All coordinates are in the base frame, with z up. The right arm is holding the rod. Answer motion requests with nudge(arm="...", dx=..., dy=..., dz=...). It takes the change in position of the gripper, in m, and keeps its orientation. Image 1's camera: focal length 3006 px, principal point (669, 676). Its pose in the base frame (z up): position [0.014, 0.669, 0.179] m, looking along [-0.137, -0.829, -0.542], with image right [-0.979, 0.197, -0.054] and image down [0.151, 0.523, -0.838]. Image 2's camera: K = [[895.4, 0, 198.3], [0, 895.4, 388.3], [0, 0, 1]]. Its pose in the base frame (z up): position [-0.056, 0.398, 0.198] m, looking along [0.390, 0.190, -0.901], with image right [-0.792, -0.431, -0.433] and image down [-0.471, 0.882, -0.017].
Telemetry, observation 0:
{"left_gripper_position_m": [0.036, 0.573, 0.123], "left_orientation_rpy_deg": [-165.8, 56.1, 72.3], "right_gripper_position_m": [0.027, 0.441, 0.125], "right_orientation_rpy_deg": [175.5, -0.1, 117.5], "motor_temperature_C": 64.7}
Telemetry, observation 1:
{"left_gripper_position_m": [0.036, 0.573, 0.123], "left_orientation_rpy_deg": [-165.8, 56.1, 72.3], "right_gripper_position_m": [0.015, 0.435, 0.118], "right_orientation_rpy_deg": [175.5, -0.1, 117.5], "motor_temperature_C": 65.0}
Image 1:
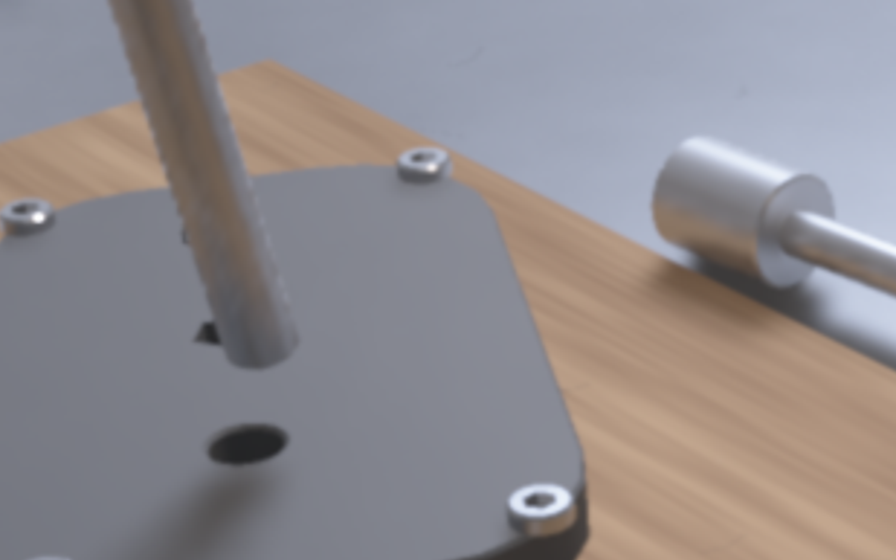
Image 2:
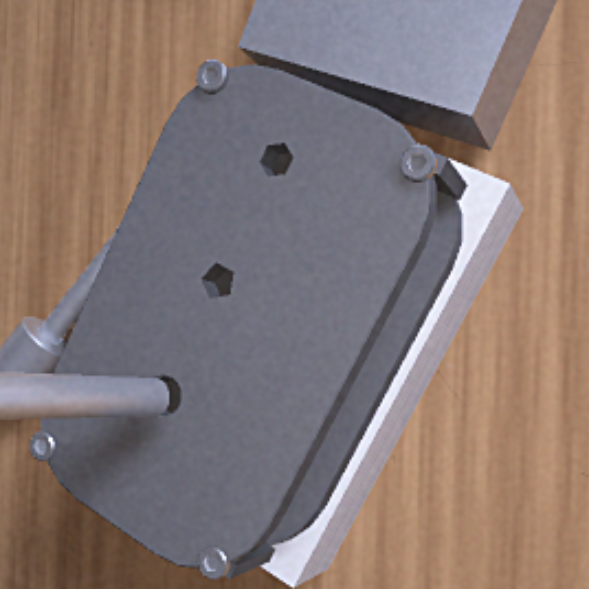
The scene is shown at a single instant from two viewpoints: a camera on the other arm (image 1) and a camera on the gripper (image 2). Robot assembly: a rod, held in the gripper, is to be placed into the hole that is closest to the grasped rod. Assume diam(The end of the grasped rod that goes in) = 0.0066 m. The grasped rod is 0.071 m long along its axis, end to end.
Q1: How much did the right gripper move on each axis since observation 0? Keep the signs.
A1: [-0.012, -0.006, -0.007]

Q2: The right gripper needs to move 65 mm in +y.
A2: nudge(arm="right", dx=0.000, dy=0.065, dz=0.000)

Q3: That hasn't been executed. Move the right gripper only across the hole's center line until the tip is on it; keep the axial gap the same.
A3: nudge(arm="right", dx=0.003, dy=0.001, dz=0.000)
